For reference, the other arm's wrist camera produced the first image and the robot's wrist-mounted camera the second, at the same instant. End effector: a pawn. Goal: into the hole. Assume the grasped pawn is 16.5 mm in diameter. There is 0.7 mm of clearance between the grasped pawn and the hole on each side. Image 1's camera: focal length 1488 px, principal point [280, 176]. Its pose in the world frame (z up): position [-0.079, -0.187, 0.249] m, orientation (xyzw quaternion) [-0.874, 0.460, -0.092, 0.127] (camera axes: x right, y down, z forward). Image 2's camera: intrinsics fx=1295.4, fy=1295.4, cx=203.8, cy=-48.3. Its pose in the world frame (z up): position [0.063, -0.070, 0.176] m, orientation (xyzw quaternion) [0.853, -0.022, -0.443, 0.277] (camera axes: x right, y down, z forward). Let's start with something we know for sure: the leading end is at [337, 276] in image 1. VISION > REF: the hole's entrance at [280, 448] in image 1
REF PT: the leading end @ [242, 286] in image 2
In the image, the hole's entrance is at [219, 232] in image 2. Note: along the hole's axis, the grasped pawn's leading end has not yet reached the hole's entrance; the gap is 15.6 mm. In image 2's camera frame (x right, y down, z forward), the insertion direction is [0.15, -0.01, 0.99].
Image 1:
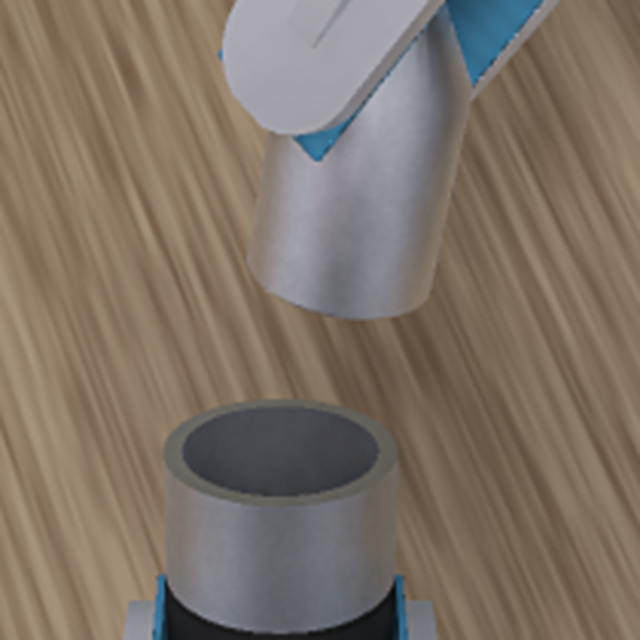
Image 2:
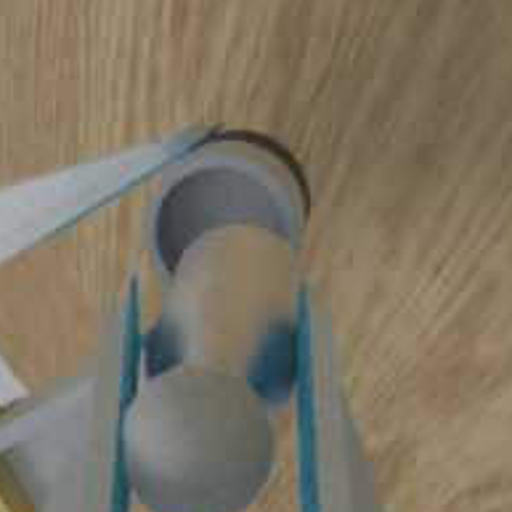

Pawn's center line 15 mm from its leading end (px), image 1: [367, 121]
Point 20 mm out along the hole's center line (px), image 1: [280, 239]
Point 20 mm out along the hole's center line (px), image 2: [197, 270]
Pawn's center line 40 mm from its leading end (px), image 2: [186, 480]
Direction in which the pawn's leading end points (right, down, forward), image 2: [0.16, -0.20, 0.97]
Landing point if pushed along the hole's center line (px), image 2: [256, 255]
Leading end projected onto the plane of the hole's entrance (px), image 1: [335, 436]
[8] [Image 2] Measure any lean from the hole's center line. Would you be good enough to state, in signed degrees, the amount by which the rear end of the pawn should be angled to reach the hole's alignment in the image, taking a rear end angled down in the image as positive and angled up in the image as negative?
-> -11°
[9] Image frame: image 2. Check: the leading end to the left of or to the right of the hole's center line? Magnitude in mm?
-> Right, 4.9 mm
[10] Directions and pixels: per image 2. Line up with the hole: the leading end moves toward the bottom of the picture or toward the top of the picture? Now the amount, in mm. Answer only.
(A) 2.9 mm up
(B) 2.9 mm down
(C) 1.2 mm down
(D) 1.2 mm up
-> A
